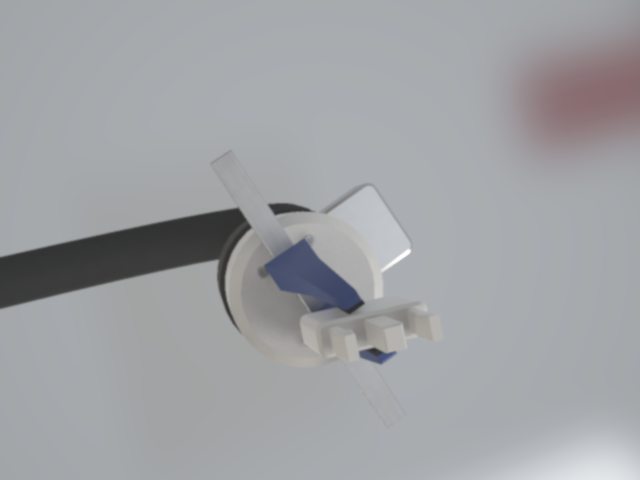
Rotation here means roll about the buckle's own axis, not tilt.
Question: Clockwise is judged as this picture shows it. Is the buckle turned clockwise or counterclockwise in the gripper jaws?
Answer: Clockwise
